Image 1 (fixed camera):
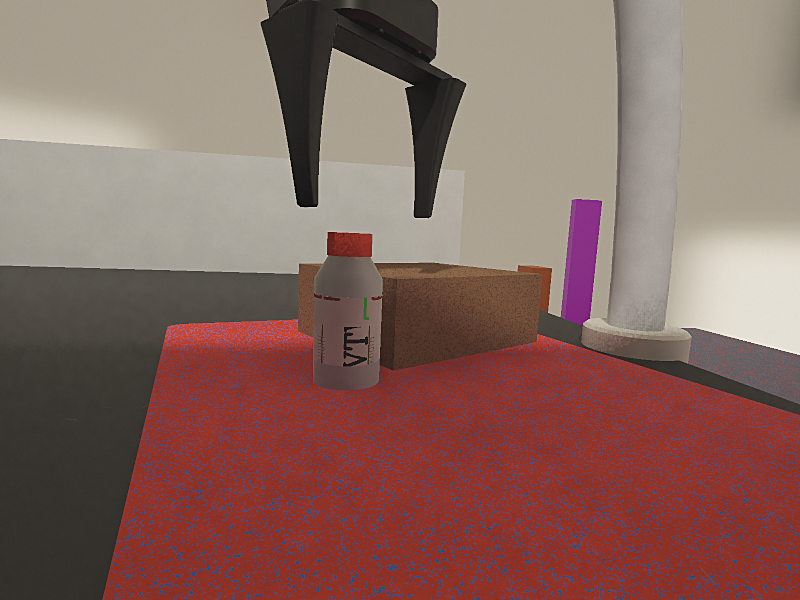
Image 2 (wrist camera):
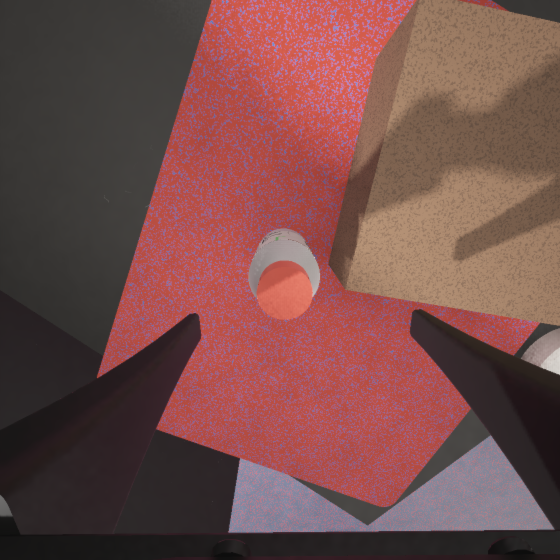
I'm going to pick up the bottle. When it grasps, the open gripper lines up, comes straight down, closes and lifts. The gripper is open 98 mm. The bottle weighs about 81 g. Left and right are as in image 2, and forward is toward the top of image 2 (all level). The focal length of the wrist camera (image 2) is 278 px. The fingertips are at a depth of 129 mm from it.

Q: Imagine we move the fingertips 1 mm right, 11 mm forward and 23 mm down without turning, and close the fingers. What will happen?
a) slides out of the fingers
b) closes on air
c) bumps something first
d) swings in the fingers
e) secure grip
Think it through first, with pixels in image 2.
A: Open fingertips: [212, 288] and [396, 285]
Their height above the table: 84 mm
Way in: clear.
The fingers overlap it by 10 mm from their tips.
Width at the pads: 28 mm
Once gripped, the pads press on it head-on.
Weight: about 81 g
Center of mass: [283, 267], 1 mm horizontally from the middle of where it's gripped
The pads can hold that.
Answer: e
